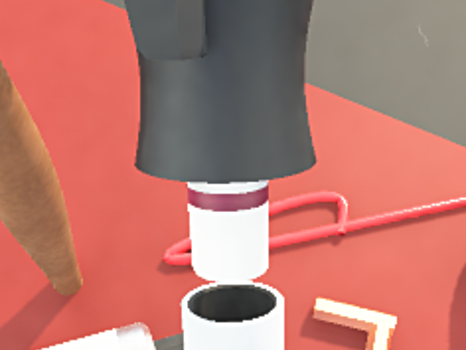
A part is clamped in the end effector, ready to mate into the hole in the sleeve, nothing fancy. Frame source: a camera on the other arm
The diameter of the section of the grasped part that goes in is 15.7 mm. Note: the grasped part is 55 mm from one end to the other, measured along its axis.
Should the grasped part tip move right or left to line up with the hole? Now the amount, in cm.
0.00 cm
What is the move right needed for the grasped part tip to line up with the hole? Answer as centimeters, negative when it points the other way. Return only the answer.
0.00
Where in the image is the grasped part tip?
[231, 267]
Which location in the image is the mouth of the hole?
[232, 301]
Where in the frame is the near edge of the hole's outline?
[233, 321]
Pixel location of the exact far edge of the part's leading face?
[230, 254]
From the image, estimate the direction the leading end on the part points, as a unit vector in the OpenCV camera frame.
[0.00, 0.89, 0.45]
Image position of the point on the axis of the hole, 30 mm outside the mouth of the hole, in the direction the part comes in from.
[226, 161]
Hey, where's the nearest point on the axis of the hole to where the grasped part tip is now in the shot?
[231, 267]
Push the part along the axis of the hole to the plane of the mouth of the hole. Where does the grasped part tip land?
[232, 301]
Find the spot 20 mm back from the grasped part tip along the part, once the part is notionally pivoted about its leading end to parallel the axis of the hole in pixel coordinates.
[227, 172]
